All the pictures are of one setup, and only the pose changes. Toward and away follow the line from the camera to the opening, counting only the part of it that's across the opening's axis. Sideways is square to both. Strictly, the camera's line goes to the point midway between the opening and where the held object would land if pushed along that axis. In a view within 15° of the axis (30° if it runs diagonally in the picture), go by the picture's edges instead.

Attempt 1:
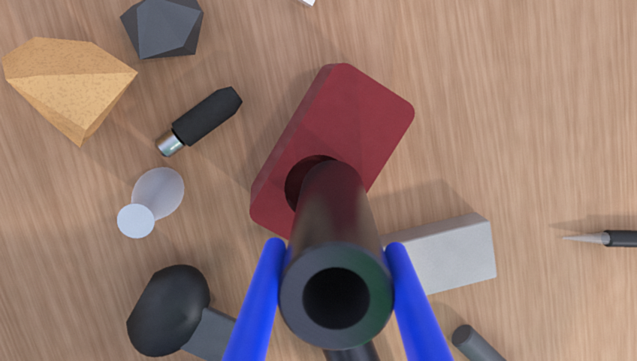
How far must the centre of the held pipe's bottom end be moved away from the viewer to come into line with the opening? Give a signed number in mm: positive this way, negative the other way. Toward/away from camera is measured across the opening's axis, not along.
-3.8
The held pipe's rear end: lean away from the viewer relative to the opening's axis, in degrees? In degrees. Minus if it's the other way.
-4
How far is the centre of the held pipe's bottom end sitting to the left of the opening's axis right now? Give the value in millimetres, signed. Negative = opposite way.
-5.3
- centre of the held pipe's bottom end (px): [332, 191]
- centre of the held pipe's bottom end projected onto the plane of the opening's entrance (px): [331, 190]

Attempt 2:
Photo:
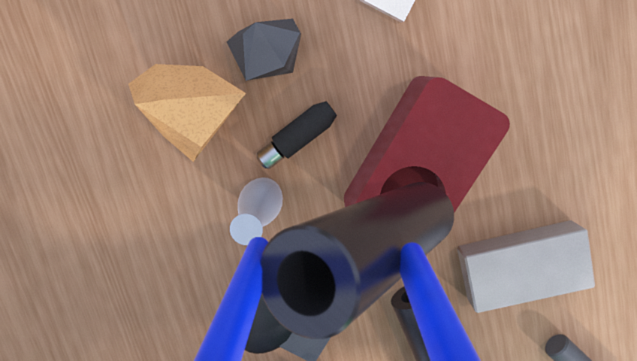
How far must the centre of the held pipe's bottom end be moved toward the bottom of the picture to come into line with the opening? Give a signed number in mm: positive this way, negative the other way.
-2.6
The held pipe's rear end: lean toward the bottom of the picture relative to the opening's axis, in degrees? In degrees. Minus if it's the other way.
-6
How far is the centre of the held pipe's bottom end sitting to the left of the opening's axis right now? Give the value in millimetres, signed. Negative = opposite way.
-0.9
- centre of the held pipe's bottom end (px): [421, 214]
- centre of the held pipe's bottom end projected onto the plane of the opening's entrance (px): [414, 203]

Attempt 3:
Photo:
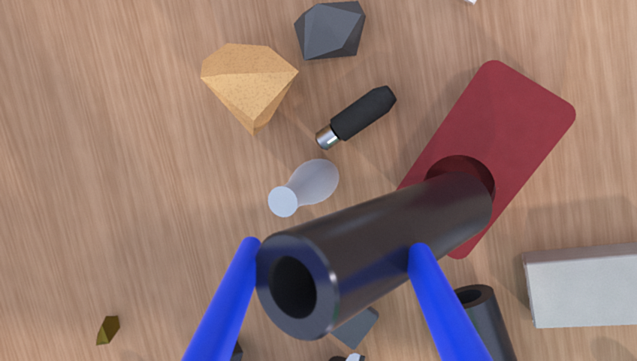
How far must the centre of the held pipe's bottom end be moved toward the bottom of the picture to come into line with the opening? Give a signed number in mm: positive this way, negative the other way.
-3.8
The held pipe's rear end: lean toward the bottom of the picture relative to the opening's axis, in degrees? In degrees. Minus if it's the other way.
-1
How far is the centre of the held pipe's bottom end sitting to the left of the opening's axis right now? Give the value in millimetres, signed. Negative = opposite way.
-0.7
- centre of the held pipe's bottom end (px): [458, 204]
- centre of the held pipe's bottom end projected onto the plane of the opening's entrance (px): [459, 197]

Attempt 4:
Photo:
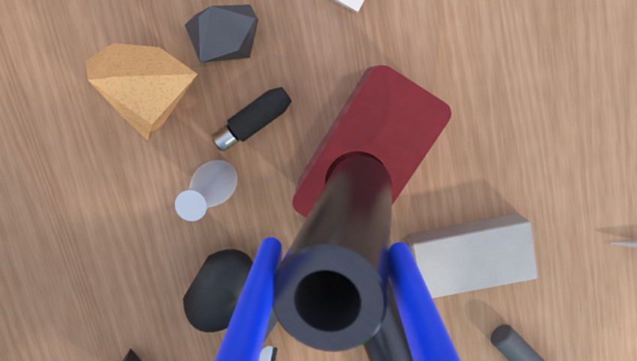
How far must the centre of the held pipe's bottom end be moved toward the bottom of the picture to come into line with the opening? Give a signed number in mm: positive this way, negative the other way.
2.3
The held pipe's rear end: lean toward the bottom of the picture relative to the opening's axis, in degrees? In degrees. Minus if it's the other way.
2
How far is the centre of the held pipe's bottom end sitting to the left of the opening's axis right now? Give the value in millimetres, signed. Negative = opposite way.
-0.6
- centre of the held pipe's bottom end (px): [360, 186]
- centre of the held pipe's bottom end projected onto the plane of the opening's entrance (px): [358, 178]

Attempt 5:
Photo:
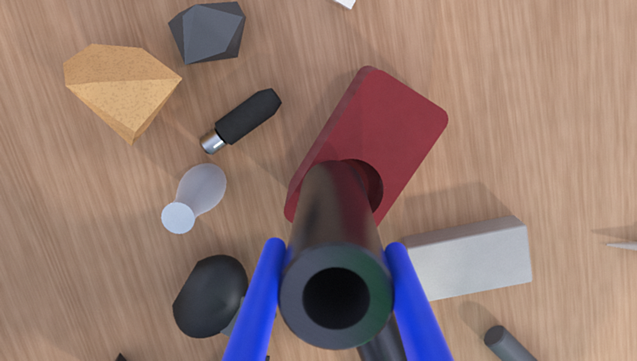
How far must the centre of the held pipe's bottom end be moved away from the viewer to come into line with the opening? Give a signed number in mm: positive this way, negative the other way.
4.0
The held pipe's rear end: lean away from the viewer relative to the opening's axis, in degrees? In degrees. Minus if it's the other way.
-3
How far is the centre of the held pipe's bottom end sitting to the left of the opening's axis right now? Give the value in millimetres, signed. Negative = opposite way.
8.6
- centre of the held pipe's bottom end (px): [332, 191]
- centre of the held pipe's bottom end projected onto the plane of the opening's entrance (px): [332, 186]
